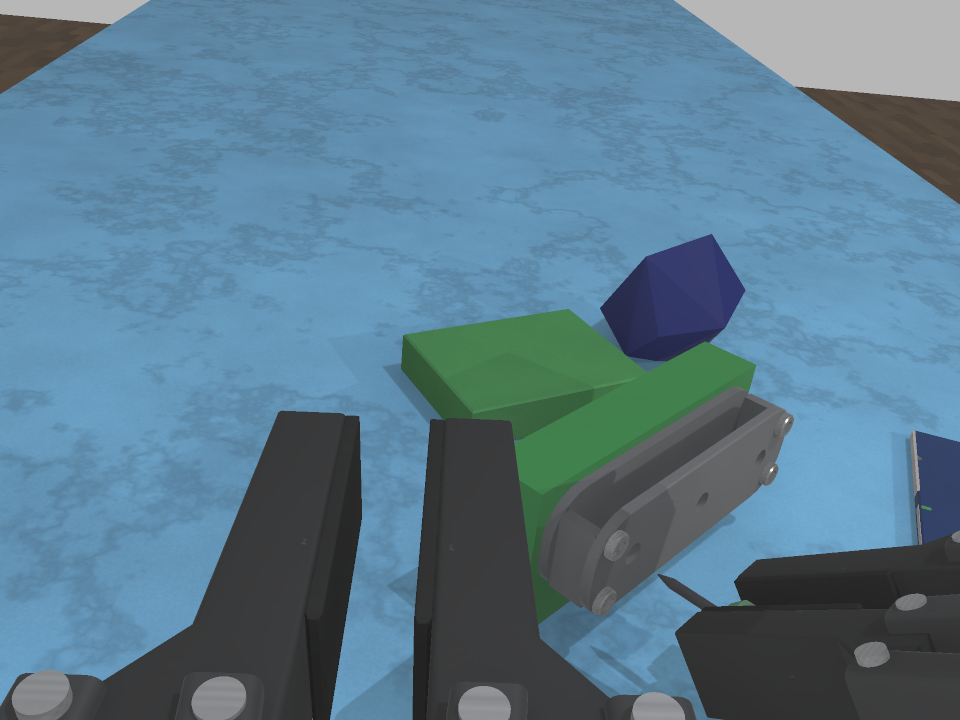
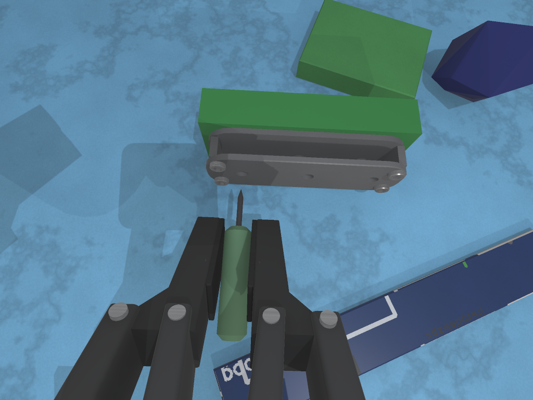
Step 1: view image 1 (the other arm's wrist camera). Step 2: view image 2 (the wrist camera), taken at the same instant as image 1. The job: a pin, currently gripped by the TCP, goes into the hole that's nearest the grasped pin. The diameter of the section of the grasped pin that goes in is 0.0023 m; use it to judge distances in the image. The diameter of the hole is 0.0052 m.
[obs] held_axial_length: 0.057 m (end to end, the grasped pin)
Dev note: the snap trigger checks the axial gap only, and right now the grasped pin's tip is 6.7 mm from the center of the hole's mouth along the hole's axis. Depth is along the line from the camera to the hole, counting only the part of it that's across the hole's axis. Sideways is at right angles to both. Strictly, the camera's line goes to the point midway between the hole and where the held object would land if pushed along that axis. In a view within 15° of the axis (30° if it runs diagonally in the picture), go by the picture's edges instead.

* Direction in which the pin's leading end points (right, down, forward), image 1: [-0.72, -0.41, 0.57]
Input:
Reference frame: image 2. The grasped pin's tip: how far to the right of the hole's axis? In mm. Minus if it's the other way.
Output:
0
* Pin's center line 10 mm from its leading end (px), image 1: (698, 600)
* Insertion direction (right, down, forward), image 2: [0.04, -0.95, 0.32]
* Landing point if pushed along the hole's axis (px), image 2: (242, 174)
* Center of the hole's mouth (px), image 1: (633, 553)
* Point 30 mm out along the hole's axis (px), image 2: (237, 245)
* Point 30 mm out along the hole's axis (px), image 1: (758, 633)
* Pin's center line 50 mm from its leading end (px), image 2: (232, 318)
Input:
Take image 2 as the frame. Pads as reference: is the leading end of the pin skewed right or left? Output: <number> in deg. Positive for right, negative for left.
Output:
0
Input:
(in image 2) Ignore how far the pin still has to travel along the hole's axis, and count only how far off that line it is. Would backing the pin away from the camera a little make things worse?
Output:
Yes
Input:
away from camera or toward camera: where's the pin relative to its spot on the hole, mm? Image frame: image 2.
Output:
away from camera, 1 mm
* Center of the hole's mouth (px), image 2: (242, 173)
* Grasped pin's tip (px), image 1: (657, 574)
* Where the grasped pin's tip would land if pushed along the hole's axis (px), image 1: (631, 557)
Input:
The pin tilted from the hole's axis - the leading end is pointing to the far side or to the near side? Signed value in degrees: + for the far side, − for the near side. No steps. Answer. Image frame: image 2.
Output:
0
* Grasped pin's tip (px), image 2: (241, 189)
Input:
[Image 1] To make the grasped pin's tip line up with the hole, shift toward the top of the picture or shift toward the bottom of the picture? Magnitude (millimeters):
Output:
Up, 1 mm
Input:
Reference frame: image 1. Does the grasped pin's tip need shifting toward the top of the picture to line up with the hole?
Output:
Yes
